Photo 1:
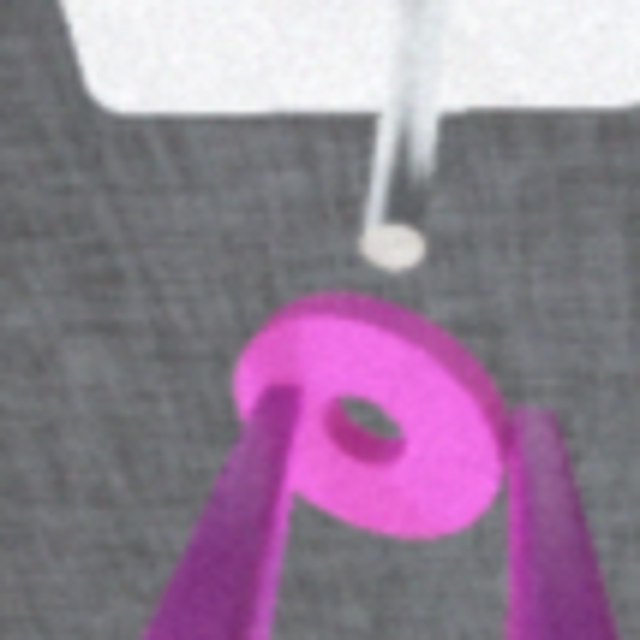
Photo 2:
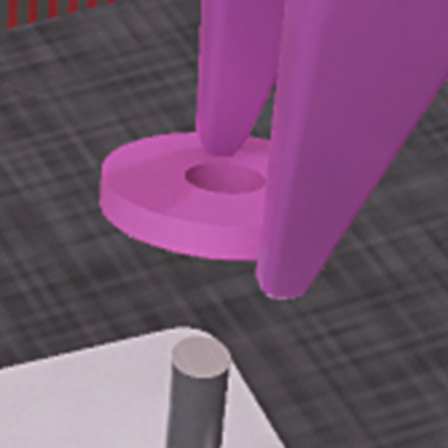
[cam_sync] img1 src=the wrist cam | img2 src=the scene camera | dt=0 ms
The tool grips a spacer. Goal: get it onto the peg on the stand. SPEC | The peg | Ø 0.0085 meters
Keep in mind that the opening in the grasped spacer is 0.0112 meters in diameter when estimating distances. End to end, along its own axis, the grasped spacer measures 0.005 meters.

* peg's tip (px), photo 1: (392, 246)
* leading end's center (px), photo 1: (379, 404)
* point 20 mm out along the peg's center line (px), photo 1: (378, 356)
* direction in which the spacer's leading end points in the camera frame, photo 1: [0.40, -0.51, 0.76]
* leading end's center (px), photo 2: (222, 211)
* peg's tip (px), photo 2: (200, 356)
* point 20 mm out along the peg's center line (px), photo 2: (210, 253)
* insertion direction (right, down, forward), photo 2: [0.01, 0.81, 0.59]
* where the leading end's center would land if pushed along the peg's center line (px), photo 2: (208, 360)
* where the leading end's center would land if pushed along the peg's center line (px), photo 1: (399, 242)
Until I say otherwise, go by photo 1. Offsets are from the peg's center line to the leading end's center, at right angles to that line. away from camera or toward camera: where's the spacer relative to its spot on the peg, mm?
toward camera, 1.0 mm
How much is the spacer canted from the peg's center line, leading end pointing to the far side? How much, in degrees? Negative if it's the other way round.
5
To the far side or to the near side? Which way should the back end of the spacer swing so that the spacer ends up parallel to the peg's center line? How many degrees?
far side, 5 degrees
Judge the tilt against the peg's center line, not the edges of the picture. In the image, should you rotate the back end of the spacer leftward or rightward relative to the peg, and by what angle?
Rightward, 18°
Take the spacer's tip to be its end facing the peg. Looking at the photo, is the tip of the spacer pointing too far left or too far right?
It's pointing too far right.
